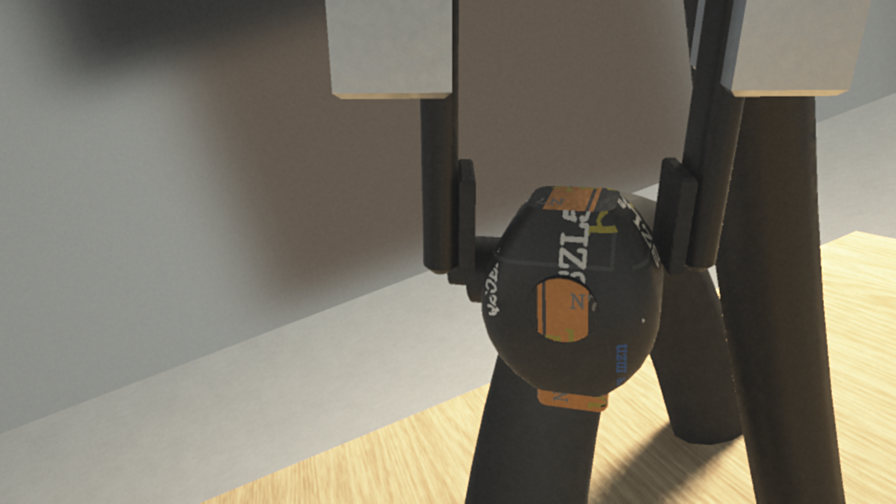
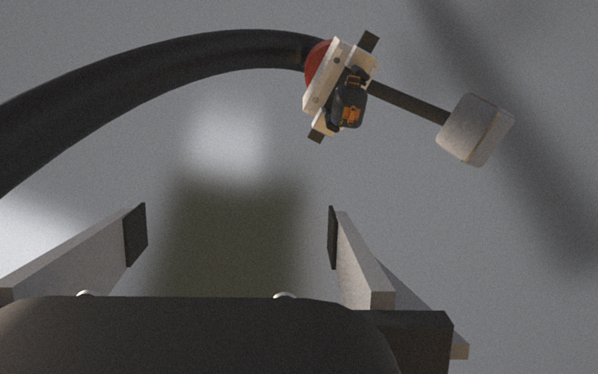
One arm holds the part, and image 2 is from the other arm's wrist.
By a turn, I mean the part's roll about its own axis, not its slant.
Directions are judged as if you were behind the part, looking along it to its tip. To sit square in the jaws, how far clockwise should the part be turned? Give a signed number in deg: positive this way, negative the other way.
-19
